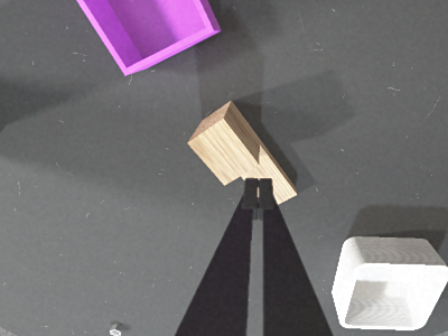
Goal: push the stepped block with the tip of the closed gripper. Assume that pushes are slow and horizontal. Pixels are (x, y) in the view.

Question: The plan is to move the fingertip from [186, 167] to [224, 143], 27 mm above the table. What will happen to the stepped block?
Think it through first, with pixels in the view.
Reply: In the view, it goes mostly right.
The center of mass is at [239, 151].
The push's line passes above the center of mass.
Pushing right, above the center of mass, turns it clockwise.
Answer: It slides, and turns clockwise by about 20° (seen from above).
